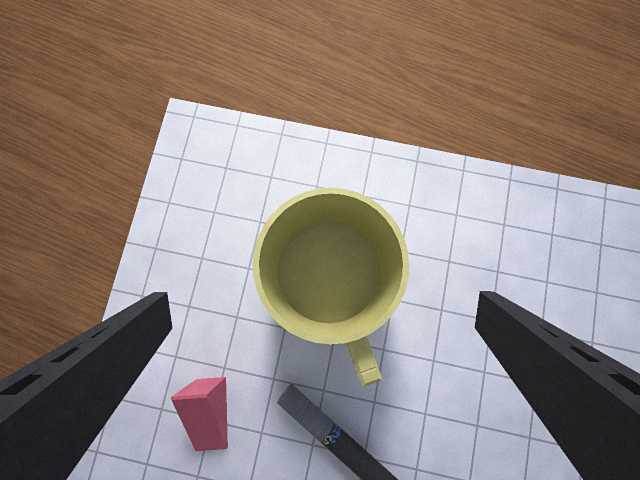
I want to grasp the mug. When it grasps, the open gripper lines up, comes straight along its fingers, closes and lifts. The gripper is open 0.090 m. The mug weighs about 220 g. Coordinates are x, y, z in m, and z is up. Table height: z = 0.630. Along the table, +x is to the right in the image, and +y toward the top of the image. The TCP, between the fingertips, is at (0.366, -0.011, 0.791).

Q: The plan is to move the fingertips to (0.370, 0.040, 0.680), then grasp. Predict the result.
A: It's held firmly, and lifts cleanly.
